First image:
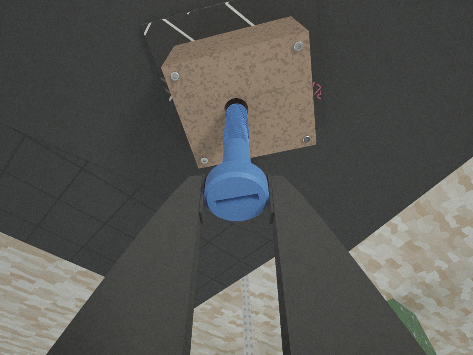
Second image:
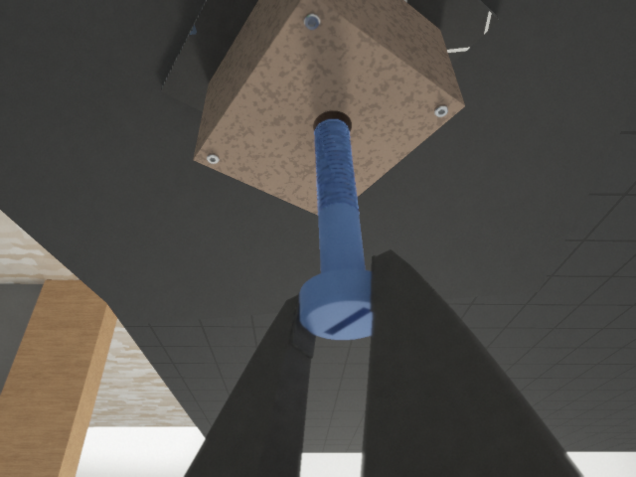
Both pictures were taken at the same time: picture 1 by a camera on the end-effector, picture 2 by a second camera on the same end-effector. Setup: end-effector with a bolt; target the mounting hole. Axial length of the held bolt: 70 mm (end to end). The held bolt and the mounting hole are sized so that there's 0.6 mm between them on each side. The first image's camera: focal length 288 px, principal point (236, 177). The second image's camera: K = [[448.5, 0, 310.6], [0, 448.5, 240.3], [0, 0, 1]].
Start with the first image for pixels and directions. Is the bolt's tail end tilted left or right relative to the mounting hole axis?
left

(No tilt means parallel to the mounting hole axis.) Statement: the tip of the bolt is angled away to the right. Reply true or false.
true
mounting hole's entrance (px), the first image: (236, 109)
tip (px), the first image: (236, 113)
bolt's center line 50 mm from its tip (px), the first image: (236, 166)
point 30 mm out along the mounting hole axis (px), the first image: (238, 136)
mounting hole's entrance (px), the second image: (332, 126)
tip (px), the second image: (331, 132)
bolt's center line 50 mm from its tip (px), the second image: (341, 254)
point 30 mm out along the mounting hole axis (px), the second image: (336, 192)
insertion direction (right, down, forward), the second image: [-0.01, -0.81, 0.58]
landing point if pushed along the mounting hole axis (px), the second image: (331, 125)
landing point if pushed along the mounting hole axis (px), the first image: (236, 110)

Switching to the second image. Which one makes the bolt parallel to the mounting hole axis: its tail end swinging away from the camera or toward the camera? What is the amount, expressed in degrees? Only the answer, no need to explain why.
away, 1°
